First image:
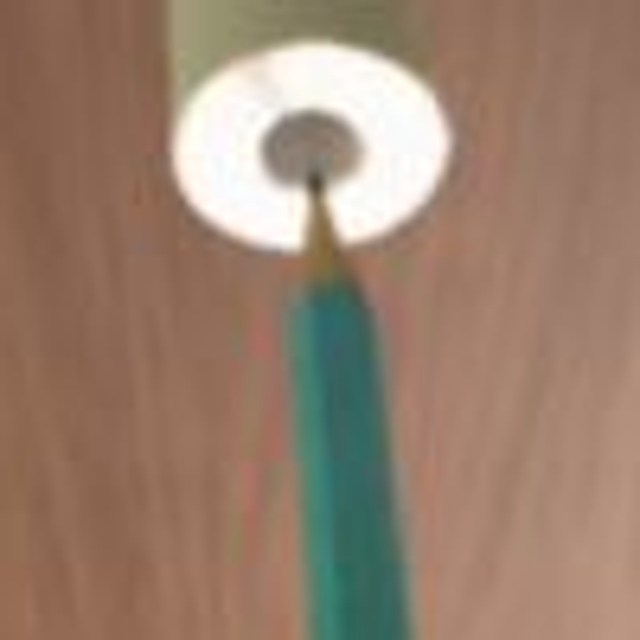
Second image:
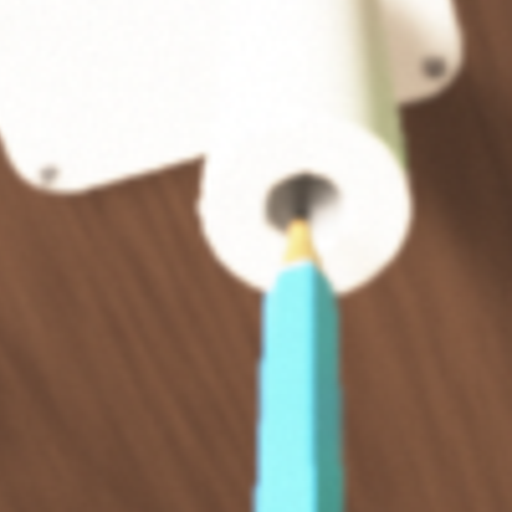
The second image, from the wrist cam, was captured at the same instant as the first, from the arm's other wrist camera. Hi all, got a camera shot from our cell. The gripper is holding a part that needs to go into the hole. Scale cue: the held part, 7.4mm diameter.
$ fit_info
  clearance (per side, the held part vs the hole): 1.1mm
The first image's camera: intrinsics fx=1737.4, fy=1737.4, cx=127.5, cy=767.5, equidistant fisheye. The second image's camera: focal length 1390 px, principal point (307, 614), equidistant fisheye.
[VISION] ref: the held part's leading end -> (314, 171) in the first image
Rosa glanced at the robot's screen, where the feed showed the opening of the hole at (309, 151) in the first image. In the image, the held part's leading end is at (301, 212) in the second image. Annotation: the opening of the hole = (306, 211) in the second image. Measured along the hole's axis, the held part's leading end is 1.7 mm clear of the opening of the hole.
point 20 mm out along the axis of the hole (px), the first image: (326, 308)
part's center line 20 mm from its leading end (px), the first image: (331, 330)
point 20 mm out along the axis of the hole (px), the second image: (306, 300)
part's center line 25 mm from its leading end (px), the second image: (301, 328)
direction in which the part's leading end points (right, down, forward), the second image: [0.00, -0.70, 0.71]
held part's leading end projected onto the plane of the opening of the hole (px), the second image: (301, 205)
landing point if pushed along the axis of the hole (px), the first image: (312, 159)

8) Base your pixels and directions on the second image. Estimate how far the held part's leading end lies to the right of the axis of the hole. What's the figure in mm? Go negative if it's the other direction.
-0.5

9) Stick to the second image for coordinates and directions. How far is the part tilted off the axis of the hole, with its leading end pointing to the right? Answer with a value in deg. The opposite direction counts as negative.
0
